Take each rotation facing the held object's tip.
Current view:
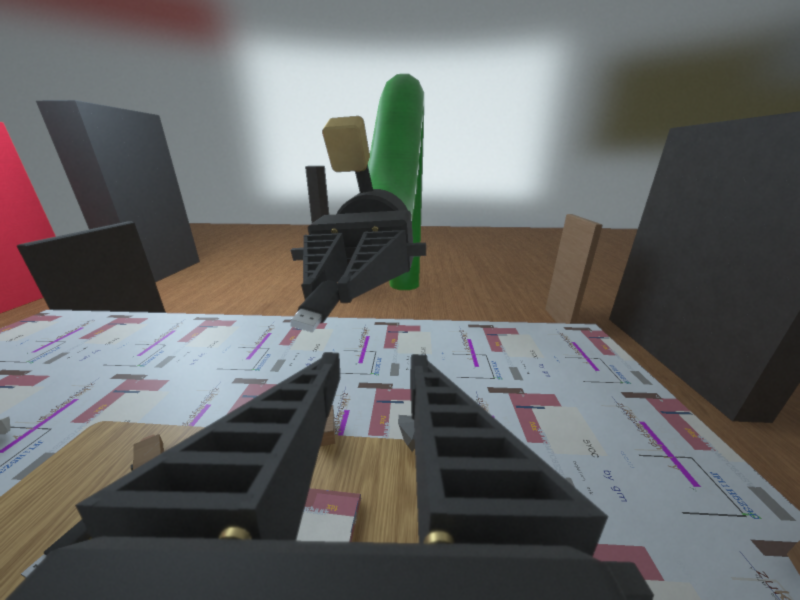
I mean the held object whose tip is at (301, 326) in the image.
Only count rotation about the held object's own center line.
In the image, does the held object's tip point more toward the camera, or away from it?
Toward
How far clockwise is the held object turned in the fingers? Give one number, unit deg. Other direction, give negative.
19
